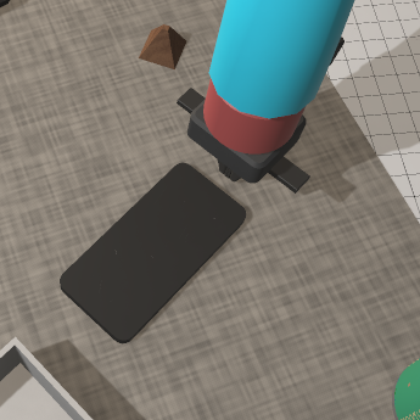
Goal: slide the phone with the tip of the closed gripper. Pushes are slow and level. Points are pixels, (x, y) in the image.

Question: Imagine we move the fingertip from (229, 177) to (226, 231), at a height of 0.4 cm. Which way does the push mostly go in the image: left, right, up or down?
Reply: down

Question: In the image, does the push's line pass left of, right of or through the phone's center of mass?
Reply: Right of it

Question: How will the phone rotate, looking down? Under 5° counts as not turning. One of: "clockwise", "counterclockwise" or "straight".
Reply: clockwise
